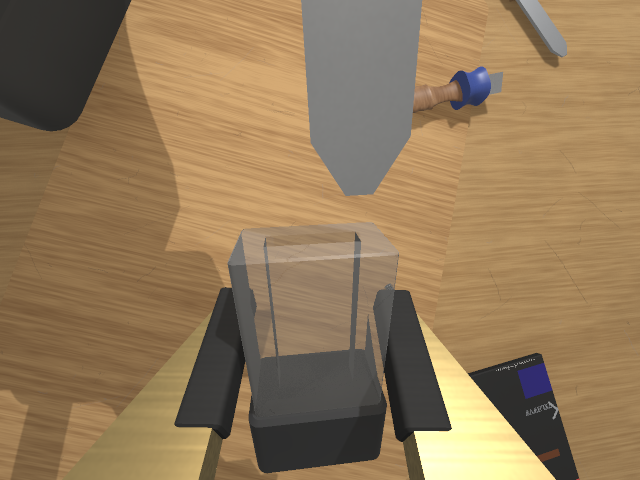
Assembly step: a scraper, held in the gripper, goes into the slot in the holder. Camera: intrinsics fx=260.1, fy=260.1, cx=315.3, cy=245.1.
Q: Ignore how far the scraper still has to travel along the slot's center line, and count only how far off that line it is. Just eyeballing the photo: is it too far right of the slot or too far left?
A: It's too far right.

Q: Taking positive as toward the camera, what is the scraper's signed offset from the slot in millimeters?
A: +1.3 mm

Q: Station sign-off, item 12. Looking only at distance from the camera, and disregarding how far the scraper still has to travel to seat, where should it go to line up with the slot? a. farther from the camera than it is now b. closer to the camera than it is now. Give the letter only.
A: a

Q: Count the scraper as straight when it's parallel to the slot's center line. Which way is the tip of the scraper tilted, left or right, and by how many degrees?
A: Right, 2 degrees

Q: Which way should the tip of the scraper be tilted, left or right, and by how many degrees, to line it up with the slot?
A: Left, 2 degrees

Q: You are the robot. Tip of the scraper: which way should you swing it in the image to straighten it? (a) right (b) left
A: b
